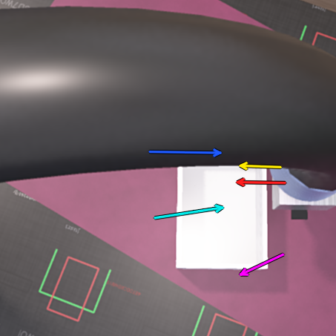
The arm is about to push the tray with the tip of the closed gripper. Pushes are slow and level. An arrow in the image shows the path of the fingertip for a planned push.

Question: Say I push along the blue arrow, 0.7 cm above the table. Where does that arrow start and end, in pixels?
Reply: From (149, 151) to (220, 152)

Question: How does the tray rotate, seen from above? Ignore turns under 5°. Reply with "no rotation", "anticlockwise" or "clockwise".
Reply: clockwise
